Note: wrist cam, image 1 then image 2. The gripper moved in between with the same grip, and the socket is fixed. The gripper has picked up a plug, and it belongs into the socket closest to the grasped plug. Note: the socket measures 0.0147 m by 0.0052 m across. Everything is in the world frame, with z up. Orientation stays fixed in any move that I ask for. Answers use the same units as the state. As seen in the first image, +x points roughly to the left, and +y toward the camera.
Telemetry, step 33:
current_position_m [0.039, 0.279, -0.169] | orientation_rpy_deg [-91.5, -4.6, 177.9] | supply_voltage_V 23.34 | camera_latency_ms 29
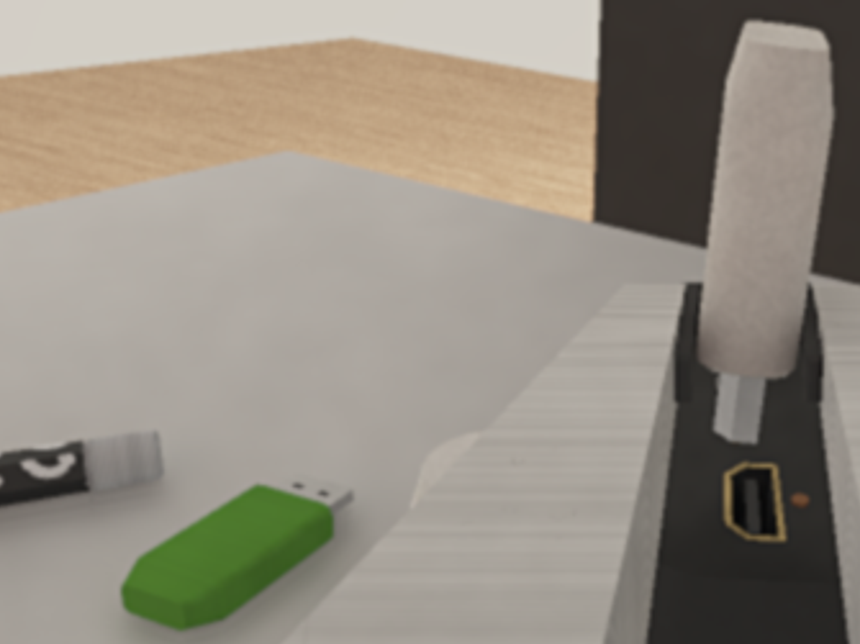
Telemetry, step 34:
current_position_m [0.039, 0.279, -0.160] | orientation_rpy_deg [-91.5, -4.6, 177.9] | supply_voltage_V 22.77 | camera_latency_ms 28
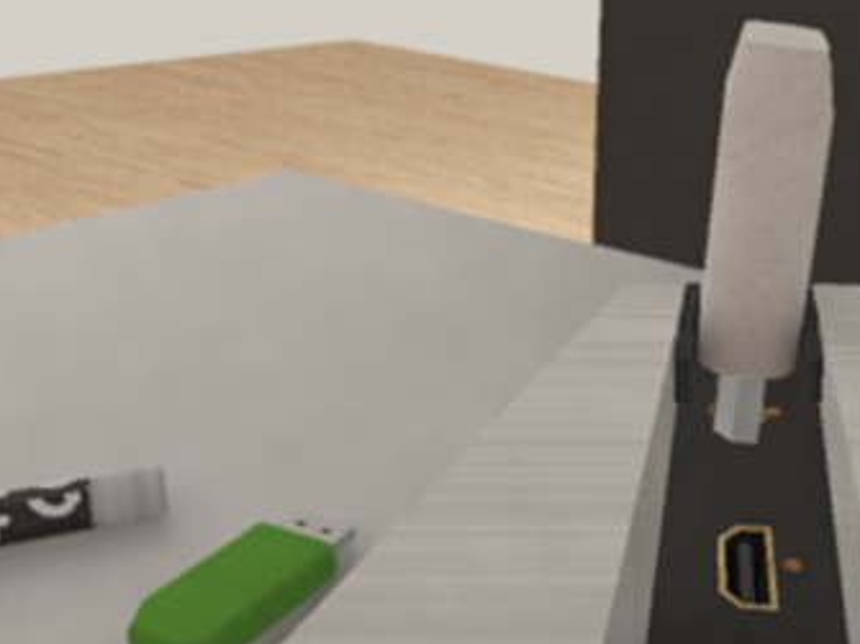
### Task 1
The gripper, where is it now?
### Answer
[0.039, 0.279, -0.160]
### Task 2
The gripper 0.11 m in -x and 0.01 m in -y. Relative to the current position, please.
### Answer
[-0.110, -0.010, 0.000]
